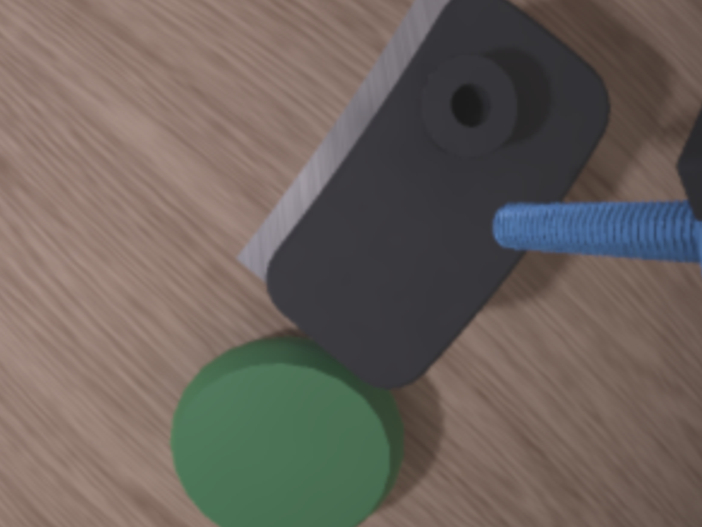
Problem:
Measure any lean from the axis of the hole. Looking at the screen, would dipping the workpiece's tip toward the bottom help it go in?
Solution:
No
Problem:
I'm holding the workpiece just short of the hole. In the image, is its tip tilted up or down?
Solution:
Down
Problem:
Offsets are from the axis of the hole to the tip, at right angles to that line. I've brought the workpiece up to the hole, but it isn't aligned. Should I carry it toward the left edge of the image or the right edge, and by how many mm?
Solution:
The left edge, 6 mm
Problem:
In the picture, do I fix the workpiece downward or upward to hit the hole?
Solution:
Fix it upward in the picture.
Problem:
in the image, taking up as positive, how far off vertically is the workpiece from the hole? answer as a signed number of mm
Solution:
-22 mm
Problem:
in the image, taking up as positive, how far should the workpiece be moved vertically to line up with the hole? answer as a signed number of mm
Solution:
+22 mm
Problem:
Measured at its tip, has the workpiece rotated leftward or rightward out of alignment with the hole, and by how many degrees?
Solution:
Leftward, 27°
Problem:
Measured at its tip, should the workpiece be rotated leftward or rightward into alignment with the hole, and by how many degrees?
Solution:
Rightward, 27°
